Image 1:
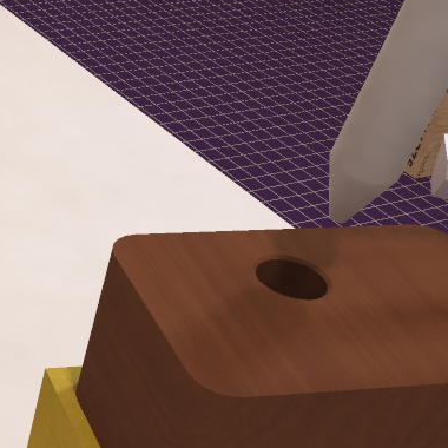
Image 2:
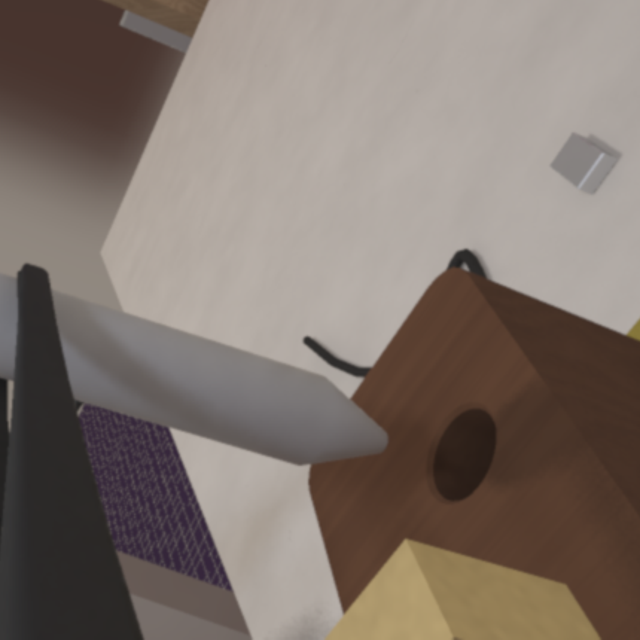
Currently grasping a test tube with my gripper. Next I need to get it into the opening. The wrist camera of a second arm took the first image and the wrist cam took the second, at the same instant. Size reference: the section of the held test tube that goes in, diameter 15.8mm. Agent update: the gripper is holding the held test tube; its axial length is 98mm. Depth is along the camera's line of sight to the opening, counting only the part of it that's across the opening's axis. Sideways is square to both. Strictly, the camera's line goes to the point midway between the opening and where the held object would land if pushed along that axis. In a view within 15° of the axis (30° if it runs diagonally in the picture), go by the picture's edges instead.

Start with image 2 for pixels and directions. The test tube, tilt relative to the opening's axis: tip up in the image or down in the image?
up
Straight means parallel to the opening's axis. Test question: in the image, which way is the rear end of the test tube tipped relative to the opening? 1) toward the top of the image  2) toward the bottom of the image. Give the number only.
2
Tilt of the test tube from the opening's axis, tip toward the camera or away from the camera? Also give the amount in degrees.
away, 5°
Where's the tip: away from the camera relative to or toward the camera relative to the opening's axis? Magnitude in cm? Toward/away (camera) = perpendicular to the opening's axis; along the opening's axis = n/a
toward, 0.44 cm
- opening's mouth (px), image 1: (292,276)
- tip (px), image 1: (336,218)
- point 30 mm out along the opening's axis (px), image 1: (333,169)
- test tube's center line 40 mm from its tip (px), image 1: (417,61)
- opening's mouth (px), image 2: (459,452)
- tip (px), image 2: (380,442)
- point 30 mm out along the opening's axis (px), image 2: (309,395)
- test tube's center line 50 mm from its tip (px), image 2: (115,360)
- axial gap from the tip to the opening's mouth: 1.70 cm
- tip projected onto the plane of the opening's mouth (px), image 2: (467,474)
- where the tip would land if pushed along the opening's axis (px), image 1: (313,277)
